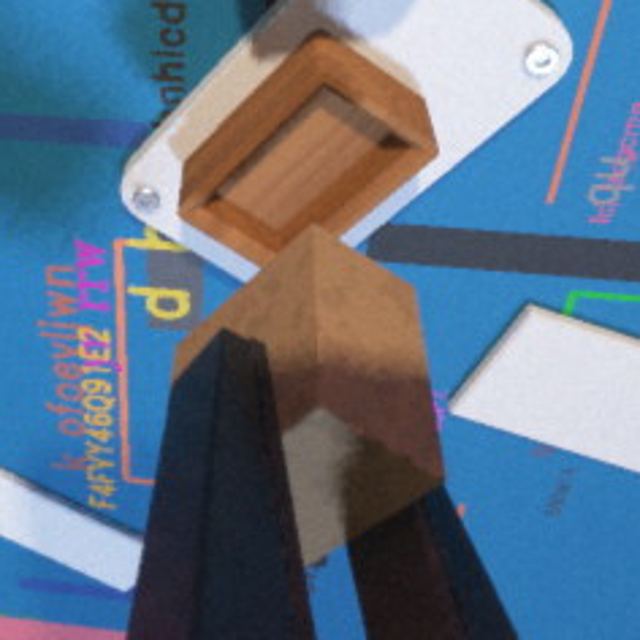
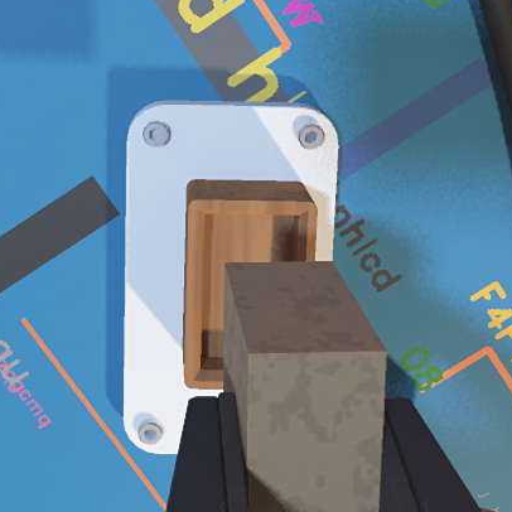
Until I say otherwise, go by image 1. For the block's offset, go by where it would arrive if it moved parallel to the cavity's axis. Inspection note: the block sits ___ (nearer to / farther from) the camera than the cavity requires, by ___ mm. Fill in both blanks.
Farther from, 1.3 mm
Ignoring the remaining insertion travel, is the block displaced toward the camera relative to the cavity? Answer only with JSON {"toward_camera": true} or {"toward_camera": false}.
{"toward_camera": false}
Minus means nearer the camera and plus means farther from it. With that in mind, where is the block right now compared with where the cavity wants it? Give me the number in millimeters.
+1.3 mm
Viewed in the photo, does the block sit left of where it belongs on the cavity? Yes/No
Yes
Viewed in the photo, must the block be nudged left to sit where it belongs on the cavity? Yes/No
No
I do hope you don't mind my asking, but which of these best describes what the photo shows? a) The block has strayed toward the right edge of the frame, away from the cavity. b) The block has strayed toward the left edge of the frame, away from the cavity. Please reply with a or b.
b
